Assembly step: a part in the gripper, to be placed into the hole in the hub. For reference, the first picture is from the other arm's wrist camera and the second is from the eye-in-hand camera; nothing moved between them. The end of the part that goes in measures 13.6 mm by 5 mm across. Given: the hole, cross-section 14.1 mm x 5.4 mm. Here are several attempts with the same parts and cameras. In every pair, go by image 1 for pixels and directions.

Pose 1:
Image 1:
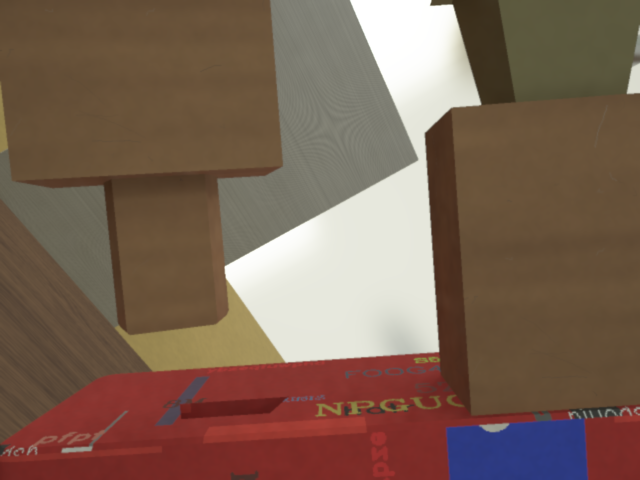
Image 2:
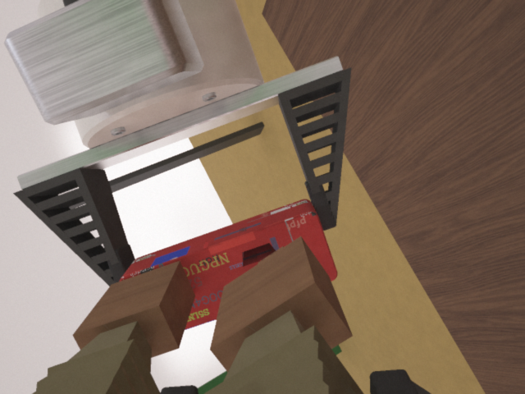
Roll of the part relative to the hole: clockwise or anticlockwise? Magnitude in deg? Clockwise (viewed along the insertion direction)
15° anticlockwise

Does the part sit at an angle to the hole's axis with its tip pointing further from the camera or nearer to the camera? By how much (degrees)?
2° further

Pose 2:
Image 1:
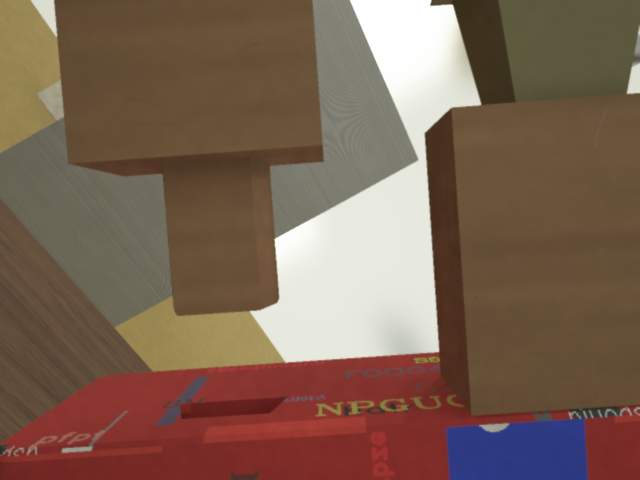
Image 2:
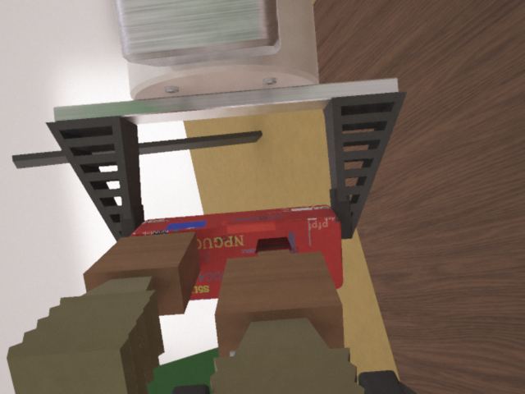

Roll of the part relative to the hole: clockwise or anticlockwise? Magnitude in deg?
0°

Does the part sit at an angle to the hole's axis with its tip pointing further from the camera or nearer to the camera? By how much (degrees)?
0°

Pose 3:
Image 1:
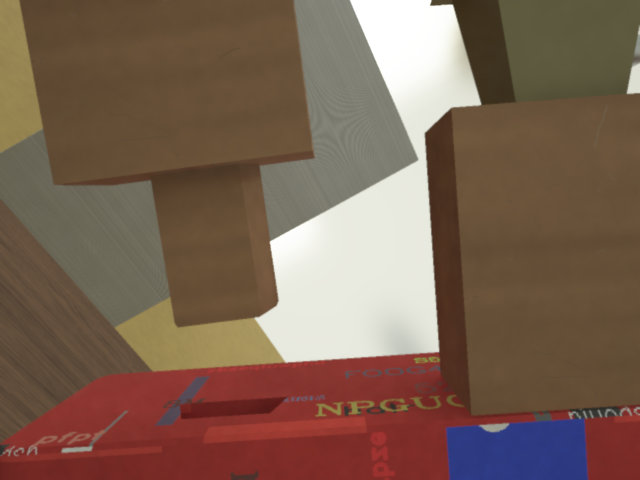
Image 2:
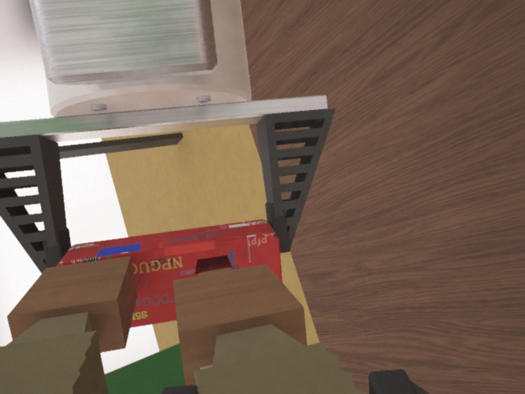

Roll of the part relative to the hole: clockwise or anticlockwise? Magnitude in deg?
0°

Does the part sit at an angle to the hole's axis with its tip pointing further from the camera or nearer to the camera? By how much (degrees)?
4° further

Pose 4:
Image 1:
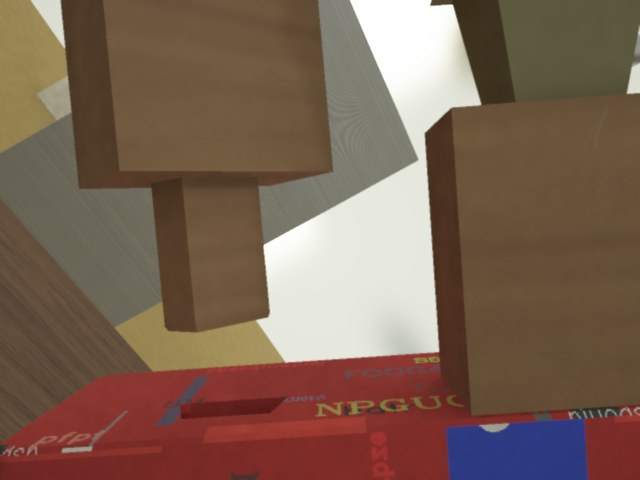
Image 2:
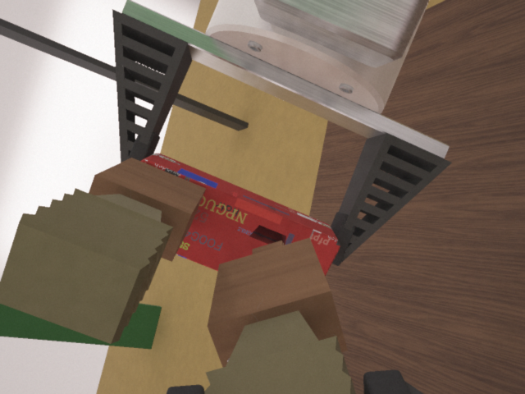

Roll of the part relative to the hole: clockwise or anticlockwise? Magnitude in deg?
40° anticlockwise

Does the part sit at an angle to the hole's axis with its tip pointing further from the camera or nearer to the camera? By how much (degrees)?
1° nearer

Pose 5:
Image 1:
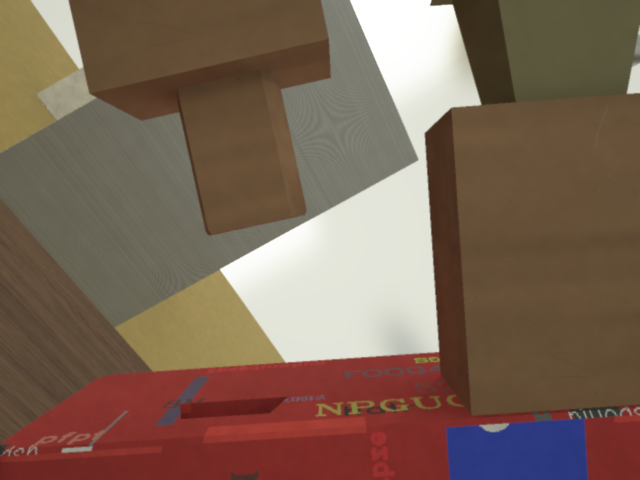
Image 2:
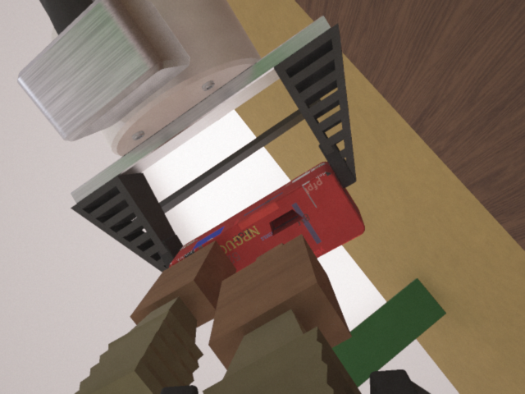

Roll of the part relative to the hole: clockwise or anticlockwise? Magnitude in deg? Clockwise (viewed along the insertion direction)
1° clockwise

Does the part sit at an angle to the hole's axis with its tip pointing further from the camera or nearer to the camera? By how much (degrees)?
2° nearer

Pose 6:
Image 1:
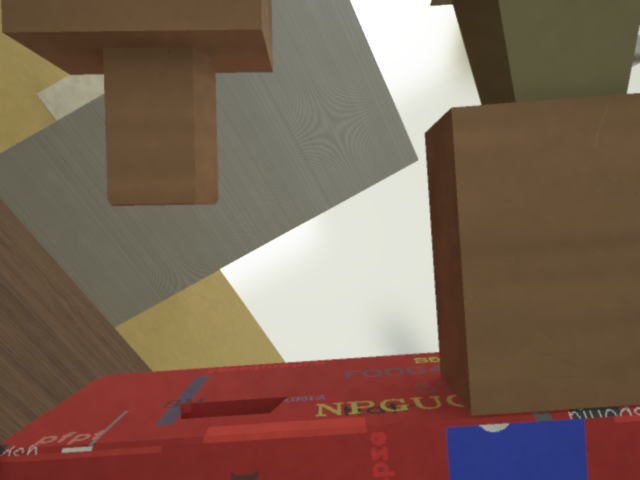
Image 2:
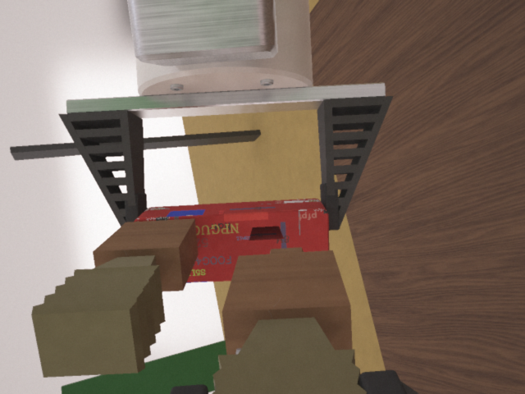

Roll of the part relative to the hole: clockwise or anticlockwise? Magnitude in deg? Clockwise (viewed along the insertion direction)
2° anticlockwise
